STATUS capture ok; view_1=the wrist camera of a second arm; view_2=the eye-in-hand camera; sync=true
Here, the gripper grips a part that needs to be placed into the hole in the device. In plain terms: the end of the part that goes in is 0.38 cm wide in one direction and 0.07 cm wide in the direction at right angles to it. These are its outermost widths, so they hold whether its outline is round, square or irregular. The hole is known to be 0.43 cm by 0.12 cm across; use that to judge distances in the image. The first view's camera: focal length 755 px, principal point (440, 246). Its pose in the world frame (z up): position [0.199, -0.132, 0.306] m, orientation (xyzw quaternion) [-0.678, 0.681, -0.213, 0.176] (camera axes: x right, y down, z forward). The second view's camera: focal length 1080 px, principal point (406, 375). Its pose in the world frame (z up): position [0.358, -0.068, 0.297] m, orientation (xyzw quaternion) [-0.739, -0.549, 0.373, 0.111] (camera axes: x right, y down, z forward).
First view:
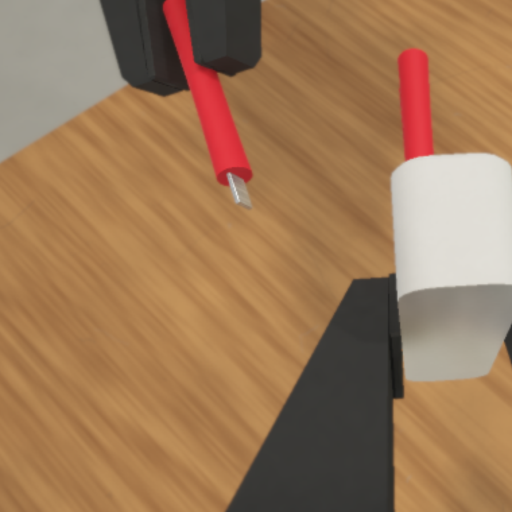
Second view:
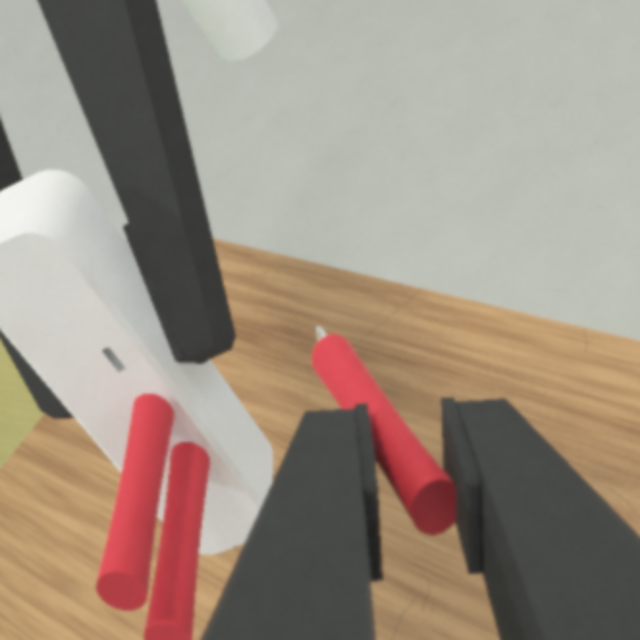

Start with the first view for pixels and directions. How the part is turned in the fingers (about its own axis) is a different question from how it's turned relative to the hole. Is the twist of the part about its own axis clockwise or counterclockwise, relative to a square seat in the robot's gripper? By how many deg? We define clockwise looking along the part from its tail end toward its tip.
5° counterclockwise

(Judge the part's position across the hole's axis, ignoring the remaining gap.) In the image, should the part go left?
No

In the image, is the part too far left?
Yes

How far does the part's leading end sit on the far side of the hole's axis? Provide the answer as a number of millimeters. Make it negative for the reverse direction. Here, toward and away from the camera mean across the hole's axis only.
+8

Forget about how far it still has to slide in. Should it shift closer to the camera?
Yes

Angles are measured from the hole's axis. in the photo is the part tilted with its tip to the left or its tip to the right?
right

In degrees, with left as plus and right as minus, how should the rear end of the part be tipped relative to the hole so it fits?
-17°

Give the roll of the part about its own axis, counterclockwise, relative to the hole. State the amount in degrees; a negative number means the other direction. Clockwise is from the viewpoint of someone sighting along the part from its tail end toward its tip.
-20

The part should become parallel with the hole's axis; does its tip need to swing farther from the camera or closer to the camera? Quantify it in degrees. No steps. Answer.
3° farther

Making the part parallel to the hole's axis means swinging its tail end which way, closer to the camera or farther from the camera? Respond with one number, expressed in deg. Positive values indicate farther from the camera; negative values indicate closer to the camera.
-3

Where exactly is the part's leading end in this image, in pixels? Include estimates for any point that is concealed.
(244, 206)

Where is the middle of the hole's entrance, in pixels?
(426, 222)

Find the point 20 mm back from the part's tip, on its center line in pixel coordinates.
(209, 97)

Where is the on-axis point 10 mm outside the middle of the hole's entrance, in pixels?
(421, 158)

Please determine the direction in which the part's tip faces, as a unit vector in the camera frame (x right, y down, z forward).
[0.36, 0.87, -0.32]

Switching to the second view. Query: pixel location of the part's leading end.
(320, 340)

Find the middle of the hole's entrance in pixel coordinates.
(114, 360)

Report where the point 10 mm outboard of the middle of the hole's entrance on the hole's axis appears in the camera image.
(103, 406)

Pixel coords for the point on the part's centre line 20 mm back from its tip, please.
(373, 417)

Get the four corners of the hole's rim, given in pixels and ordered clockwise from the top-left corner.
(100, 350), (108, 346), (128, 370), (119, 374)

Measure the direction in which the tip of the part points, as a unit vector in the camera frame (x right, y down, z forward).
[-0.35, -0.44, 0.83]

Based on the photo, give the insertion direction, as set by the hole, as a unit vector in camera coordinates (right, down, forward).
[-0.08, -0.57, 0.82]

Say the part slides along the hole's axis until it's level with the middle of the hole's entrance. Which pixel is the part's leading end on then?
(319, 312)

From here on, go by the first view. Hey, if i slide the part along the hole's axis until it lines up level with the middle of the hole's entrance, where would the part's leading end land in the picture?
(243, 247)

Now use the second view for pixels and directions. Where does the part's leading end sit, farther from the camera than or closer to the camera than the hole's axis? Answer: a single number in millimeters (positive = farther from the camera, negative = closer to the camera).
-11

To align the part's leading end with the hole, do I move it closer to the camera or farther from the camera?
farther
